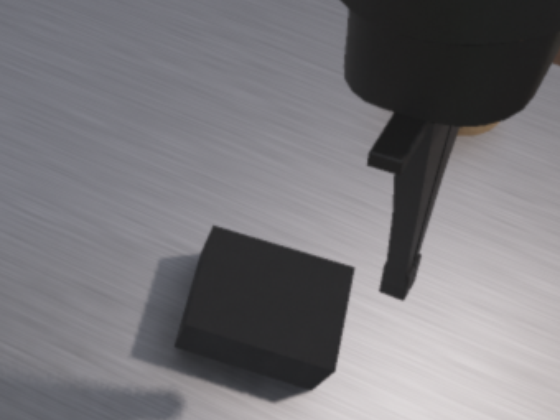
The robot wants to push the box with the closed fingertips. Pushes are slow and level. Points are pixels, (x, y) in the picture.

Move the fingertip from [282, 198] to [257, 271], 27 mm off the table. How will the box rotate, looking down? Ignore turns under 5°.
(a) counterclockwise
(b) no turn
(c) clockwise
a
